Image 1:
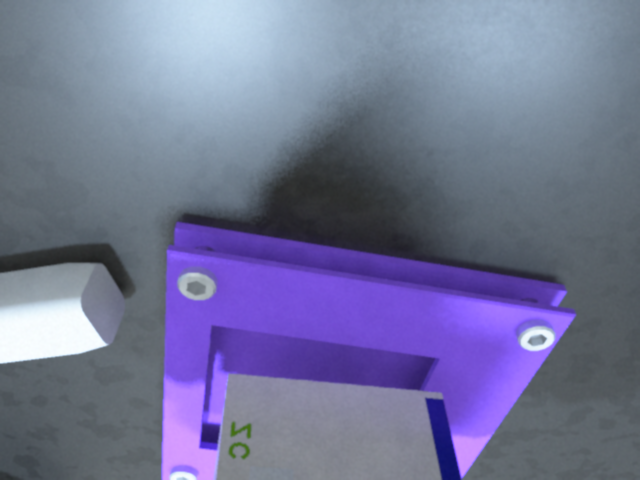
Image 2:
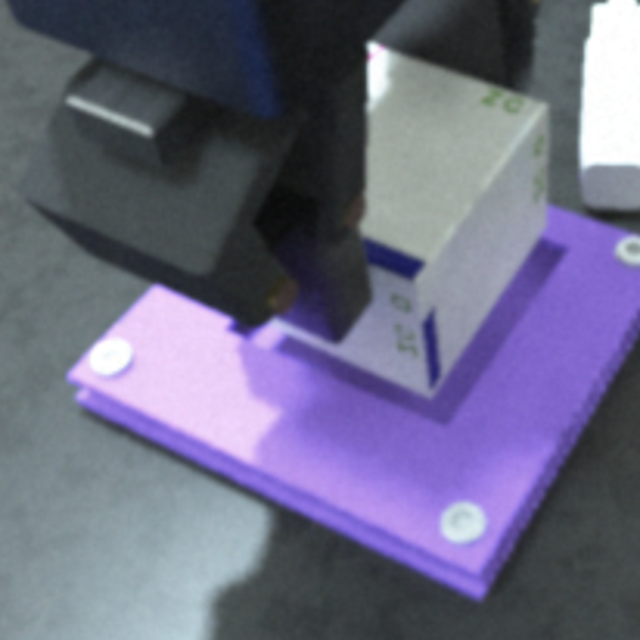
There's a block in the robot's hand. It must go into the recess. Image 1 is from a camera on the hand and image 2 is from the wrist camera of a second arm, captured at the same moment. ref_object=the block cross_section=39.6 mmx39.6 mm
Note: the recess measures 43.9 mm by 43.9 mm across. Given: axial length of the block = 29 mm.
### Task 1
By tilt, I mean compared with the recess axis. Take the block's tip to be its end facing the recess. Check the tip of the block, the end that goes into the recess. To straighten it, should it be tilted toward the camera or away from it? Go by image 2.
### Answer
Toward the camera
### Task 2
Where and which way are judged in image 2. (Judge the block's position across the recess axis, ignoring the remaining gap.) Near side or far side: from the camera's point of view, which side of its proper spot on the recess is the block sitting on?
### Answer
Near side
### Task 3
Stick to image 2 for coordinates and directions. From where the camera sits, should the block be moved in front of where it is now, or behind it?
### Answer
behind
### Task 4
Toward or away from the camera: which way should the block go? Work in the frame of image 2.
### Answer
Away from the camera
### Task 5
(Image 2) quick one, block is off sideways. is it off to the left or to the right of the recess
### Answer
to the left
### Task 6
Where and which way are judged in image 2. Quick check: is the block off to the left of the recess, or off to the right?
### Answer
It's off to the left.
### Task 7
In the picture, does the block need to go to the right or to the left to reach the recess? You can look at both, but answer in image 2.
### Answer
It needs to go to the right.
